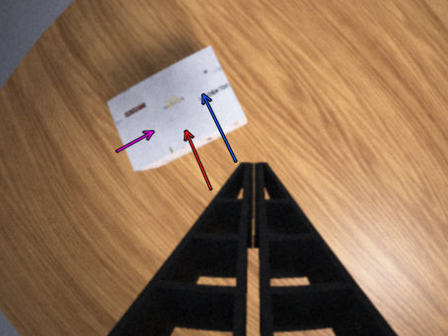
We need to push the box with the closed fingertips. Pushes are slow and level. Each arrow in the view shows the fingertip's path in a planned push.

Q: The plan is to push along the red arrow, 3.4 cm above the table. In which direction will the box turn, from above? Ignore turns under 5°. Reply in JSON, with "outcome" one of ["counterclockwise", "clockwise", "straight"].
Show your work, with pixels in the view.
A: The push goes from [210, 189] to [186, 131].
In the view, it goes mostly up.
The center of mass is at [180, 113].
The push's line passes through the center of mass.
Pushing up, through the center of mass, slides it with almost no turn.
Answer: {"outcome": "straight"}
